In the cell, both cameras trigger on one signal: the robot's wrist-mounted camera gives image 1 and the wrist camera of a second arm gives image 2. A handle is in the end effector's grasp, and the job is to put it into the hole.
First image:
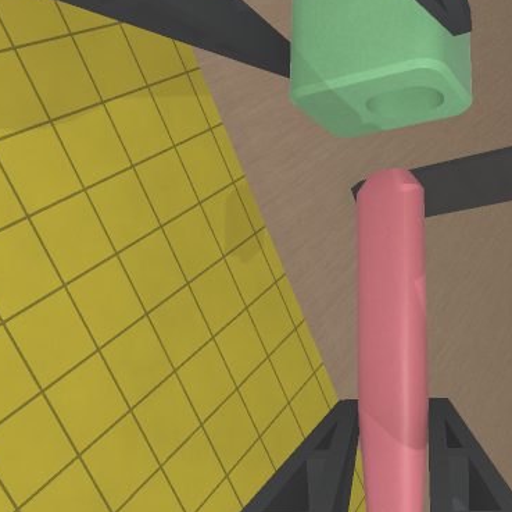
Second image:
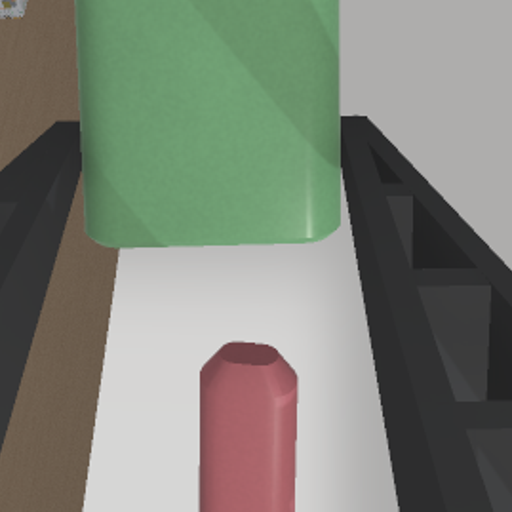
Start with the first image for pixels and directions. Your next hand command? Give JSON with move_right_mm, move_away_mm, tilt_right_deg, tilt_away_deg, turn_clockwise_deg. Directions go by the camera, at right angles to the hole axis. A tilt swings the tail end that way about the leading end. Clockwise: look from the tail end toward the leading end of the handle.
{"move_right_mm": 3.5, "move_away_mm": 6.5, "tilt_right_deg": 0, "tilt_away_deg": -5, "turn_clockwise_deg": 9}

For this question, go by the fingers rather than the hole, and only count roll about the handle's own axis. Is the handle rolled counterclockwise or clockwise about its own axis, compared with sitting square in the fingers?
counterclockwise

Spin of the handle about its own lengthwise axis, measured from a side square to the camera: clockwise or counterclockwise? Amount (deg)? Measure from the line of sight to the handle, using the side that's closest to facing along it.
counterclockwise, 33.8°
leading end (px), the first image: [389, 173]
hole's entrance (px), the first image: [404, 102]
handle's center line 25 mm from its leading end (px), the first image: [391, 290]
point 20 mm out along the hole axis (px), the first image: [406, 184]
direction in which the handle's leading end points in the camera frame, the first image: [-0.02, -0.98, 0.18]
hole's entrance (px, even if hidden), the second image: [248, 209]
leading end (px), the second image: [248, 353]
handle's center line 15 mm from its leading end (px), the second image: [247, 438]
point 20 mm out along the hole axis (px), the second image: [251, 328]
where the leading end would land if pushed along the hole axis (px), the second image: [246, 229]
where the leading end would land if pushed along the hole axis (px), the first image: [388, 88]
